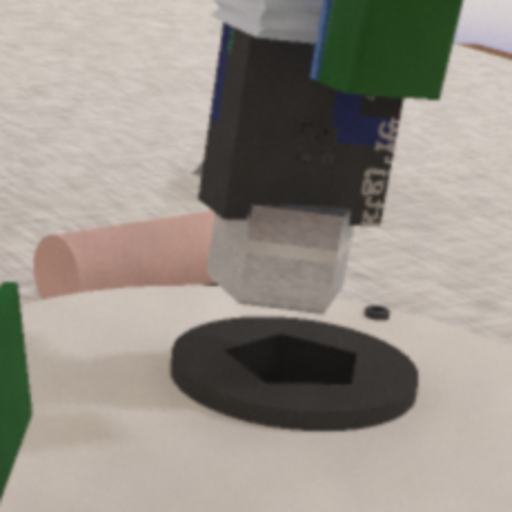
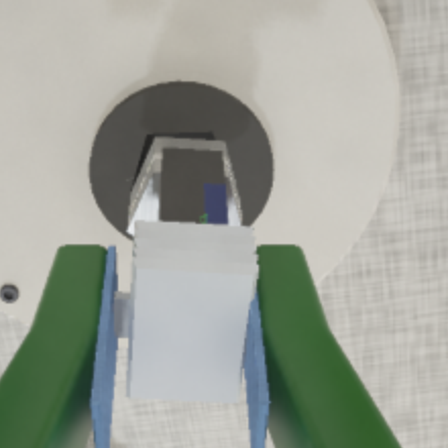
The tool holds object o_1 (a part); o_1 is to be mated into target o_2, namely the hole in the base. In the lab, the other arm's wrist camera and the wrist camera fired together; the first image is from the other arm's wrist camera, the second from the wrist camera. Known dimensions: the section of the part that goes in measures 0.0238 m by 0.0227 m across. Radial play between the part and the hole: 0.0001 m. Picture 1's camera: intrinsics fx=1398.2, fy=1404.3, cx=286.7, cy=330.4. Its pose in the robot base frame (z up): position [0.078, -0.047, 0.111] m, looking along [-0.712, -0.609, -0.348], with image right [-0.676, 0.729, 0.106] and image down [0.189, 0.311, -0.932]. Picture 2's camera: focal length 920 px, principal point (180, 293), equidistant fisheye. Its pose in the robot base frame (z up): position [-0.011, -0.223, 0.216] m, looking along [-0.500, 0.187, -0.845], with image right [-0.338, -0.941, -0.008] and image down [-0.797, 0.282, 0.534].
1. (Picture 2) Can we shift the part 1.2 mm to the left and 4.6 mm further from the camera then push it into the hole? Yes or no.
No. Swing the part's tail end 4° nearer to the camera, pivoting on its tip. Turn it 6° anticlockwise, as seen from its tail end. Then make that move, and slide it straight in.
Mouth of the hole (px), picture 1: (295, 360)
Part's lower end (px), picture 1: (276, 291)
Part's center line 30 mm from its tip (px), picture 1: (305, 116)
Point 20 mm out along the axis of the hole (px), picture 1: (308, 249)
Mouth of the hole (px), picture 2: (181, 173)
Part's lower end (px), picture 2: (186, 178)
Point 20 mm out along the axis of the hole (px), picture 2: (180, 213)
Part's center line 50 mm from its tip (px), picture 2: (188, 319)
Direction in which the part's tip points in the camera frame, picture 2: [0.00, -0.59, 0.81]
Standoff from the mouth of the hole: 12.4 mm
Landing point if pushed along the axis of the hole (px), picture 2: (186, 155)
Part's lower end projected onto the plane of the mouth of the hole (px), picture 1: (268, 359)
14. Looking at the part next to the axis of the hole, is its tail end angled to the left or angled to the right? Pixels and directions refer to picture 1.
Right
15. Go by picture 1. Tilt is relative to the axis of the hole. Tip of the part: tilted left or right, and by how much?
Left by 3°
